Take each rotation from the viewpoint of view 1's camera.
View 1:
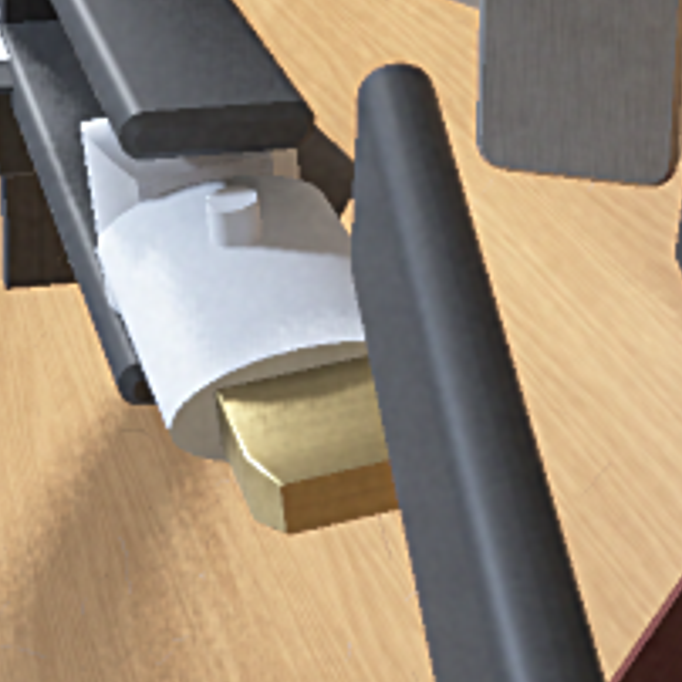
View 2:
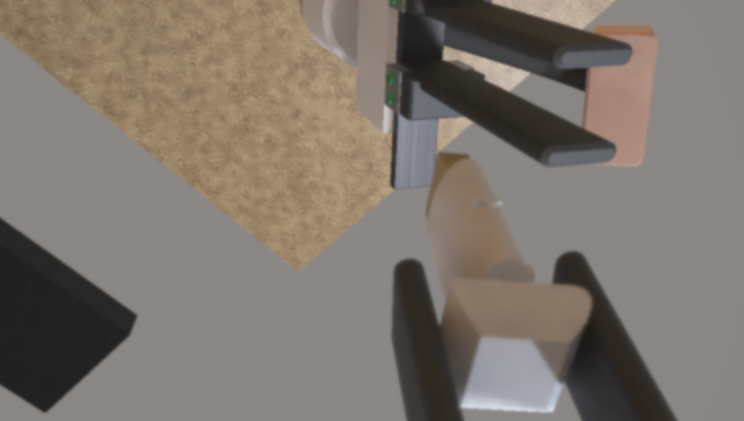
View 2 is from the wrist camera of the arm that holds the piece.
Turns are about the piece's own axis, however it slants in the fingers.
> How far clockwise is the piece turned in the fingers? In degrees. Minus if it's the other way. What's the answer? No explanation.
-8.0
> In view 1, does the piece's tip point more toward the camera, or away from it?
Toward
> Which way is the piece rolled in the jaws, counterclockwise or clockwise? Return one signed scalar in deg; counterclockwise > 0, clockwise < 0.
8.0
